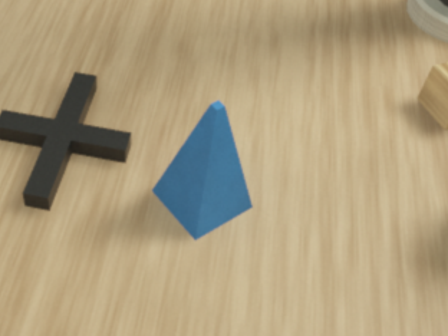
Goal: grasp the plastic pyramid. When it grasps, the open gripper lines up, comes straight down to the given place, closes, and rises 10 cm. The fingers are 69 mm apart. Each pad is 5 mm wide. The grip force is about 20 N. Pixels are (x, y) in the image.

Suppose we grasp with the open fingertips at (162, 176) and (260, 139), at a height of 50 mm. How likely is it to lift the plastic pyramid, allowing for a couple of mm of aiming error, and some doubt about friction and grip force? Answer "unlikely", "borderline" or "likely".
likely
